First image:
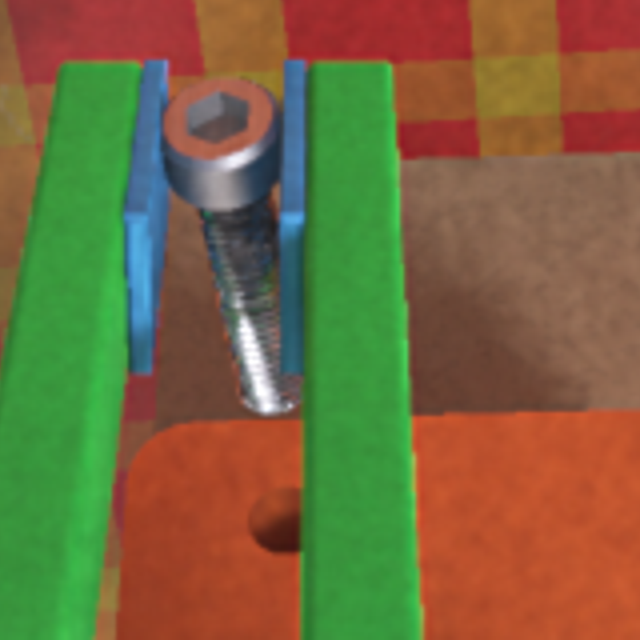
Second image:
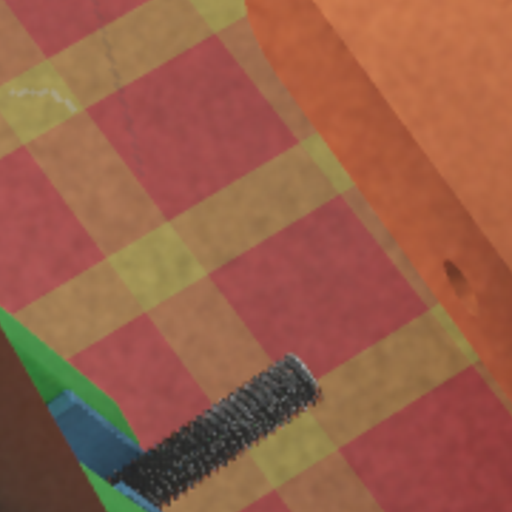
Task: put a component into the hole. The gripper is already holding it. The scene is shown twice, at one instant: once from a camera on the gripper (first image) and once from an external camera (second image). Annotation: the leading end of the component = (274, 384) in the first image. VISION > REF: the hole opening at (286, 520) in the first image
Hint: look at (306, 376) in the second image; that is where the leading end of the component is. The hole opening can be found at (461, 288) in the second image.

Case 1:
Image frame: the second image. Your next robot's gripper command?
Tilt the component's tail end 4° up in the image, pivoting on its tip. Then guide it straight in.
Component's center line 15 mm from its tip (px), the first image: (242, 233)
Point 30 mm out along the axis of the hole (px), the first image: (262, 231)
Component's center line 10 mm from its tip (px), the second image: (206, 444)
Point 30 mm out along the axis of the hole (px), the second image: (148, 467)
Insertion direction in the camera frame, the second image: [0.84, -0.49, 0.21]
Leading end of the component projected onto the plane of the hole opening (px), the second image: (461, 287)
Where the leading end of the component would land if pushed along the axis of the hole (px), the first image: (286, 522)
